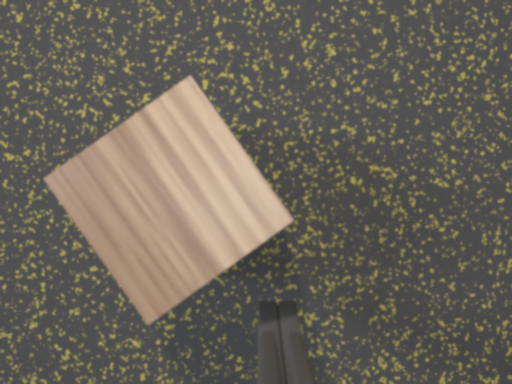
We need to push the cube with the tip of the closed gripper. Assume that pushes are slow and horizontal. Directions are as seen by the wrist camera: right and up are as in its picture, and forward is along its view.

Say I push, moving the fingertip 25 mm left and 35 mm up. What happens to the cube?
It slides along with almost no turn.
